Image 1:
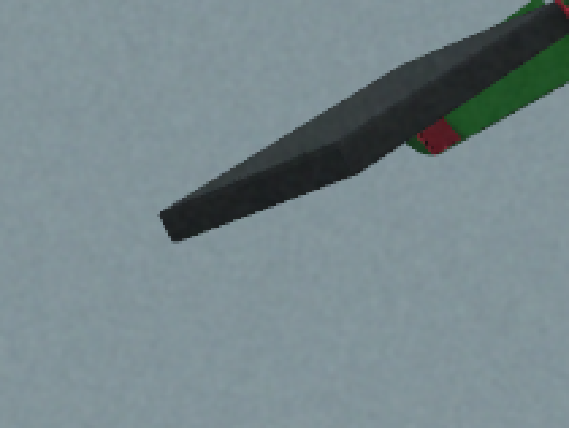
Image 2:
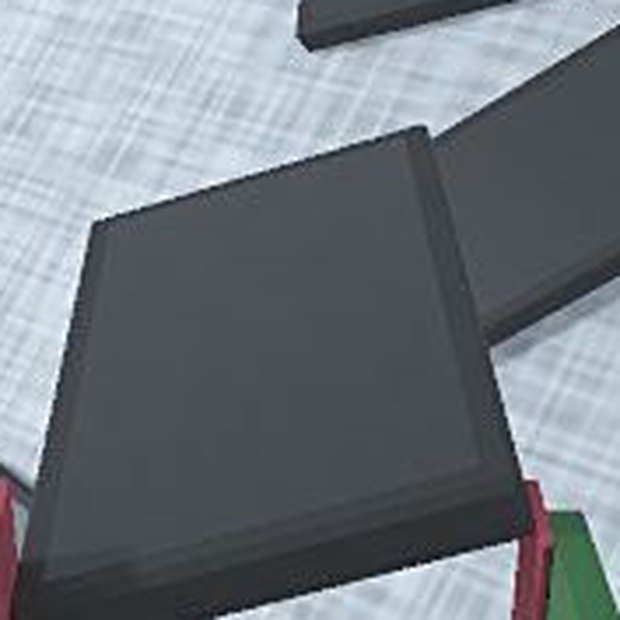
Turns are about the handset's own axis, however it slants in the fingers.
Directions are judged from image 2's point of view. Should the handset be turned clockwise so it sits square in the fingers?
Yes
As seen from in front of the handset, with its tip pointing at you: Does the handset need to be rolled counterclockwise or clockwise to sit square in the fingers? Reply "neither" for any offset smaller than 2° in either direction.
Counterclockwise
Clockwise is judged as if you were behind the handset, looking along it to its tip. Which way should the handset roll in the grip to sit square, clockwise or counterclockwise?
Clockwise
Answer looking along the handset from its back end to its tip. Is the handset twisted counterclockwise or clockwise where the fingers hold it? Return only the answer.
Counterclockwise
